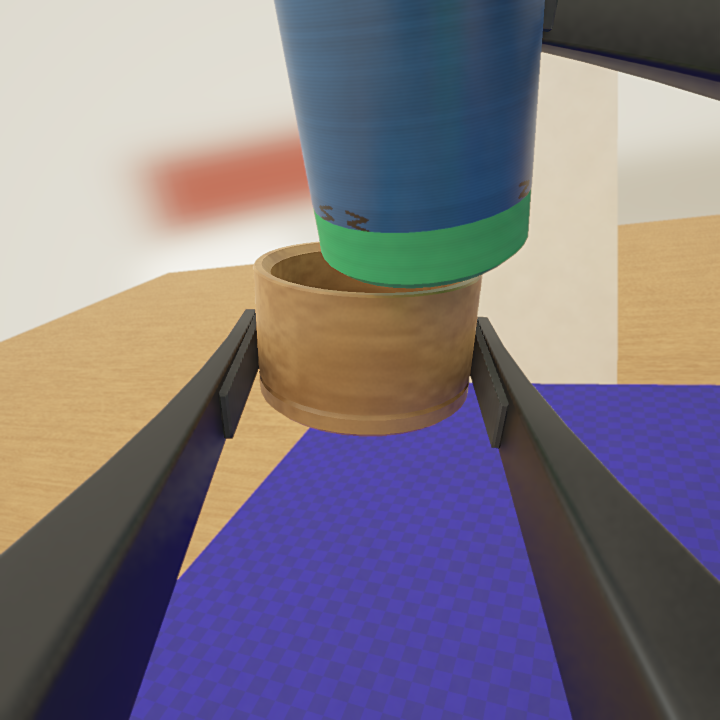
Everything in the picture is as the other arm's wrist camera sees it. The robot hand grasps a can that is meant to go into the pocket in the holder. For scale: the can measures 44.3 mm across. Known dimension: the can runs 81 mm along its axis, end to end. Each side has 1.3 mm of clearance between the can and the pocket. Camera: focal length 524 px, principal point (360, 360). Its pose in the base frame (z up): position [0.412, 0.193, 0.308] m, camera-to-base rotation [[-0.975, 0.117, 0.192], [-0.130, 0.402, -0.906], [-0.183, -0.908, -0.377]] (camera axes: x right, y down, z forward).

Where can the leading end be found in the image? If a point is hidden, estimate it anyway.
(422, 241)
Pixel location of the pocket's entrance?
(368, 262)
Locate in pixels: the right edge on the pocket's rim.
(465, 266)
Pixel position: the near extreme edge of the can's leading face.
(428, 287)
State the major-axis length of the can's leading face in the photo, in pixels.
187
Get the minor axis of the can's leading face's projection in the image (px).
80
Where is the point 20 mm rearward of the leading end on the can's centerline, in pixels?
(416, 147)
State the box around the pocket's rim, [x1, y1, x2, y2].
[270, 242, 465, 290]
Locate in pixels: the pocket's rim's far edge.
(372, 242)
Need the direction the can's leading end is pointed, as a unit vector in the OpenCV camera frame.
[0.13, 0.79, 0.60]
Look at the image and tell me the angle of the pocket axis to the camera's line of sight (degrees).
76
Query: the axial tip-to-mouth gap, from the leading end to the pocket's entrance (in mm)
7
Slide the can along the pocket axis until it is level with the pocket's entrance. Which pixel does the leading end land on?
(419, 274)
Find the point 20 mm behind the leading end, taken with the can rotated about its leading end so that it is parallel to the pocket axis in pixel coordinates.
(429, 143)
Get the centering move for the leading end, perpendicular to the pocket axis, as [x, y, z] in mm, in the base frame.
[12.5, -8.6, 2.7]
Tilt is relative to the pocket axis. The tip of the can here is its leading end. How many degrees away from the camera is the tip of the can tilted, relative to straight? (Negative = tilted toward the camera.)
14°
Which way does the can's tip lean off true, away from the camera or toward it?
Away
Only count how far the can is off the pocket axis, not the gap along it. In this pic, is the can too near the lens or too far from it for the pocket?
Too near
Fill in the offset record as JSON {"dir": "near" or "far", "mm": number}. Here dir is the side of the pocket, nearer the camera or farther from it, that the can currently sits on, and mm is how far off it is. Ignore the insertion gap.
{"dir": "near", "mm": 9}
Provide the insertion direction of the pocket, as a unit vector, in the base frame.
[0.21, 0.00, -0.98]
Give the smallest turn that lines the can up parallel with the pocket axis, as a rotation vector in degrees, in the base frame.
[14, -7, 3]
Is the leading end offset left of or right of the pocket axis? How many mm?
12 mm right
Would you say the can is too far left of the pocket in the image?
No
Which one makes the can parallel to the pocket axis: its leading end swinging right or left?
left
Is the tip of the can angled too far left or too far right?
Too far right
